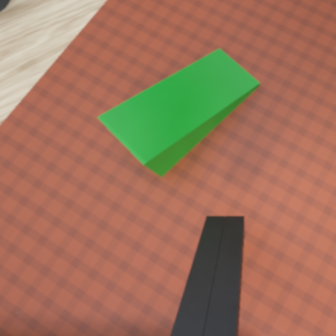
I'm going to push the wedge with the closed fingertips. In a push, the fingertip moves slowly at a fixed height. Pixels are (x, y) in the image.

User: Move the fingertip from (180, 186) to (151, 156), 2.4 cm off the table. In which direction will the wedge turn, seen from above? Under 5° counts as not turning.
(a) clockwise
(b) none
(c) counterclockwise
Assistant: a
